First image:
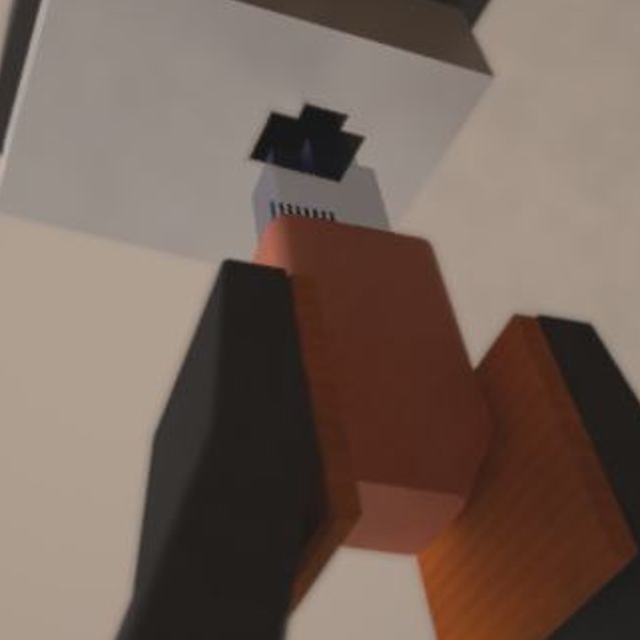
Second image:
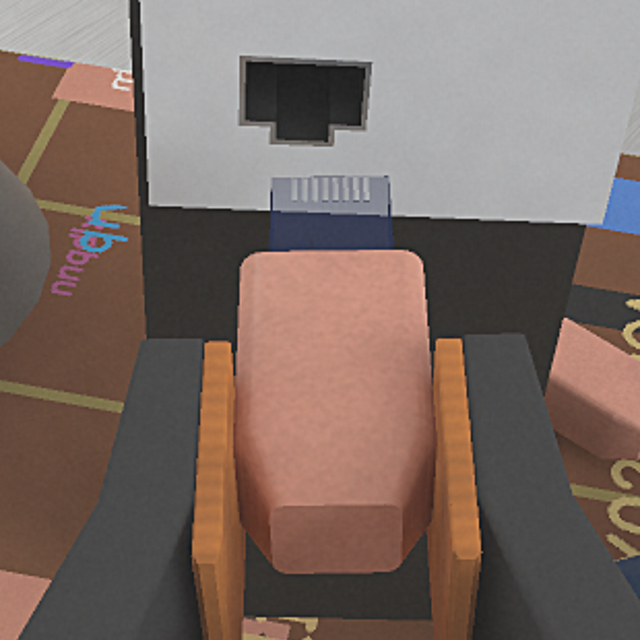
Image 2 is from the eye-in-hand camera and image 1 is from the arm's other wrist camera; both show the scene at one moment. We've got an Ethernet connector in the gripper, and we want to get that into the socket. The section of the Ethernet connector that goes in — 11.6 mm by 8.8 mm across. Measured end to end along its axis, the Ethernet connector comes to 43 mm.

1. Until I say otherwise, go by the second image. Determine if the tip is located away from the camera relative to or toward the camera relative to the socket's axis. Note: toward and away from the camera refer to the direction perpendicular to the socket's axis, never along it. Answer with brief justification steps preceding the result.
The second image: tip at [330, 201], socket at [304, 94]
The first image: tip at [311, 181], socket at [306, 147]
Let g be the gap along the axis, d the offset away from the second image's camera, and s the offset to the right in the second image
s ≈ 2.6 mm
In the second image it looks 10.4 mm out along the axis: 0.57 g + 0.82 d - 0.01 s = 10.4
In the first image it looks 3.7 mm out along the axis: 0.6 g - 0.69 d - 0.41 s = 3.7
Solving: g = 12.5 mm, d = 4.0 mm
So: Away
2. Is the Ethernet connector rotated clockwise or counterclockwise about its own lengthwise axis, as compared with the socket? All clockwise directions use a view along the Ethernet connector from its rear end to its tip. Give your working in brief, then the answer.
Across its tip, its midline runs from [272, 202] to [388, 201]
Matched to the socket, that would run from [272, 199] to [388, 204]
So it's rolled about 4° counterclockwise
So: Counterclockwise
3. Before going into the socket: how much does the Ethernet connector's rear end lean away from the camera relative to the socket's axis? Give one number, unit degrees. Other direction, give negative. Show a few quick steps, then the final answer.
If it were straight, the Ethernet connector would be seen about 39° from end-on
It's seen about 39° from end-on
Its rear end leans 39 - 39 = 0°
So: 0
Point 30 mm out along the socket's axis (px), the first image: [343, 323]
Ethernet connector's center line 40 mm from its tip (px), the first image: [375, 487]
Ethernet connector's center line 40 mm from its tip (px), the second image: [336, 511]
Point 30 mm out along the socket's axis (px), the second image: [304, 289]
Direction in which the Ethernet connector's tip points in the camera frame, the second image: [-0.02, -0.76, 0.65]
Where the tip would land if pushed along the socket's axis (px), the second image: [329, 126]
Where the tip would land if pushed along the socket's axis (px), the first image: [298, 116]
